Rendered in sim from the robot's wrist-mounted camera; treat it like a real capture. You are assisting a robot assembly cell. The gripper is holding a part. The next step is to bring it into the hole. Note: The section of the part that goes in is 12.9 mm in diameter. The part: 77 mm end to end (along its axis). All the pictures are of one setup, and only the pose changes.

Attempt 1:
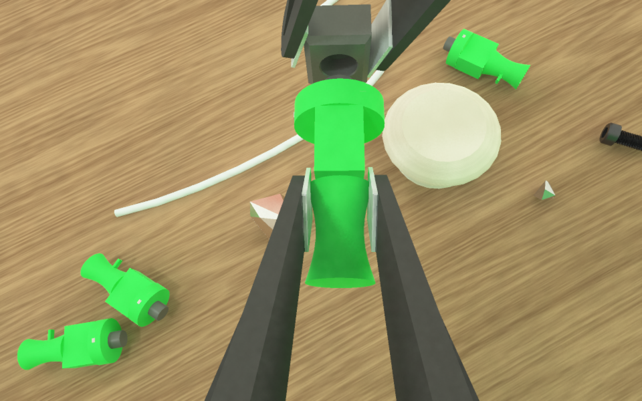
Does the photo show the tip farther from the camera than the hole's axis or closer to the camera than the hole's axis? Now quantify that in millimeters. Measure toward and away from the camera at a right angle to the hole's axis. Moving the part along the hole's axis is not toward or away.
0.0 mm
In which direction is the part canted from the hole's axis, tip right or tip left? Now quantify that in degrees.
0°
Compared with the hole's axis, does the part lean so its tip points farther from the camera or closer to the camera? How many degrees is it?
0°

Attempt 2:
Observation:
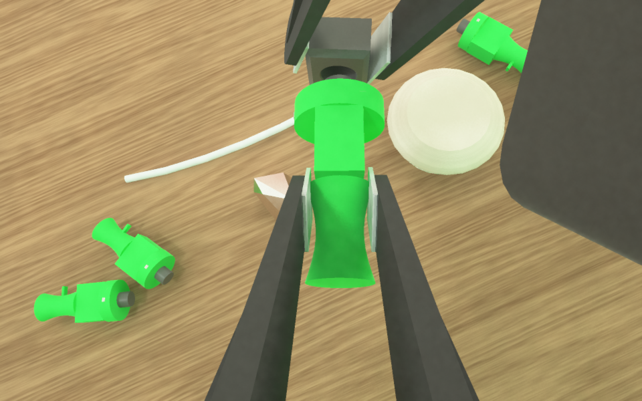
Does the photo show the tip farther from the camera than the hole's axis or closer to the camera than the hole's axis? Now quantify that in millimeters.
7.6 mm closer
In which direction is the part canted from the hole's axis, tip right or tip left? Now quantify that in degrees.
4° left
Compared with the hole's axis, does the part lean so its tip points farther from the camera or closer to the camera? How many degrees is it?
6° farther

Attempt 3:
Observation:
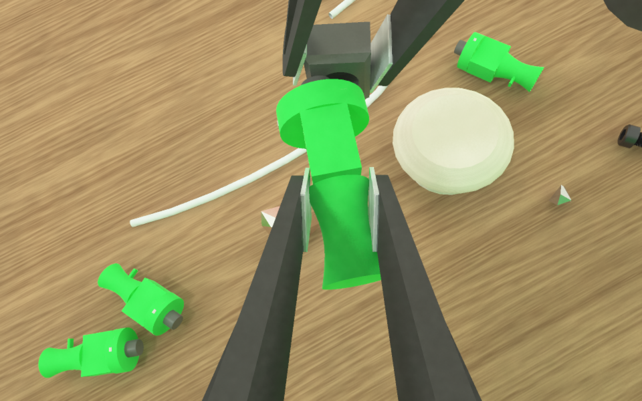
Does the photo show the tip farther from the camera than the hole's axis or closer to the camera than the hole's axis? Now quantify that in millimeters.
2.8 mm closer
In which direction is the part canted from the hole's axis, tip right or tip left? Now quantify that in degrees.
11° left
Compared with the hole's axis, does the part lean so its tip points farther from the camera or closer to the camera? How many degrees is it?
1° closer

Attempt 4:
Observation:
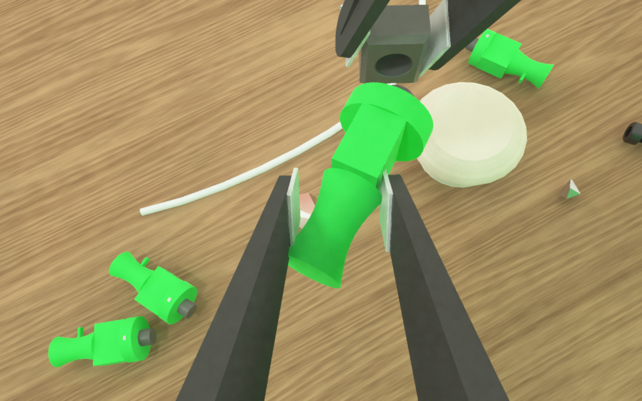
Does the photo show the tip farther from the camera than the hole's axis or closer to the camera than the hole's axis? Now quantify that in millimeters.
0.3 mm closer
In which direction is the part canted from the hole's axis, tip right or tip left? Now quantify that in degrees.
25° right
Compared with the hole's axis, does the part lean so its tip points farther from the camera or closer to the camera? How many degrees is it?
8° farther

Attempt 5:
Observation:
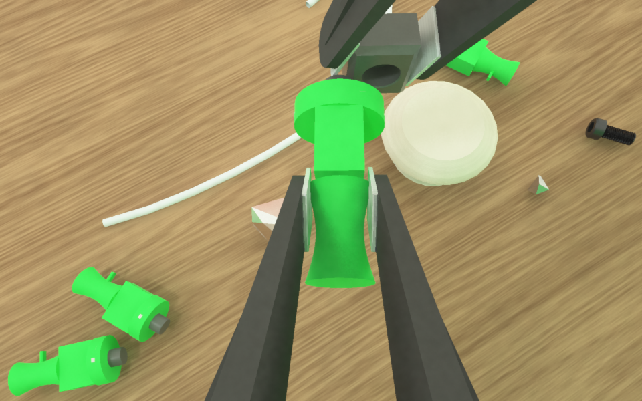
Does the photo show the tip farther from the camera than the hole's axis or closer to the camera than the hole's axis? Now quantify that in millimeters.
0.6 mm farther
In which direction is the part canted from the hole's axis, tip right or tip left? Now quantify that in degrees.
3° right
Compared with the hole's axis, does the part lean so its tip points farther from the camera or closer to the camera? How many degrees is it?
2° farther

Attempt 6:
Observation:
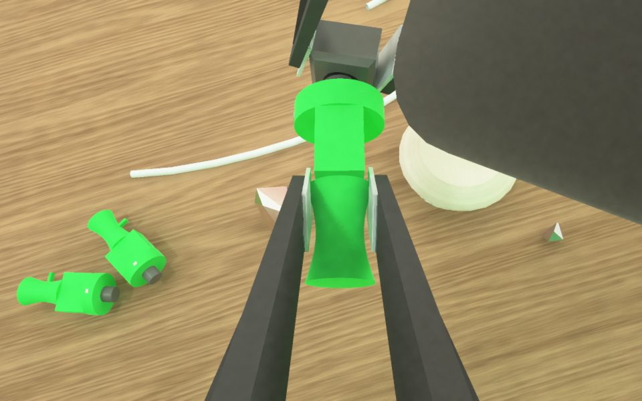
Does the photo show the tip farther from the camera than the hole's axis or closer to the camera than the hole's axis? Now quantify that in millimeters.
2.4 mm closer
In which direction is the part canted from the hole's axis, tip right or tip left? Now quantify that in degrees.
11° left
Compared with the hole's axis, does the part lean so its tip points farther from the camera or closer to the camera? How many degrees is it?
3° farther

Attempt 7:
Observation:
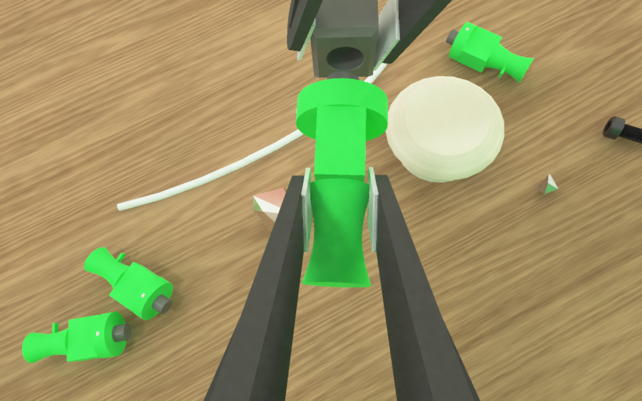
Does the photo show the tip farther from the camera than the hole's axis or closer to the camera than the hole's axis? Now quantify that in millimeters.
1.9 mm closer
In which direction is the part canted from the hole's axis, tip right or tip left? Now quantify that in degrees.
2° right
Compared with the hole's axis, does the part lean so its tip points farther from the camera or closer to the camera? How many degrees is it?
3° closer
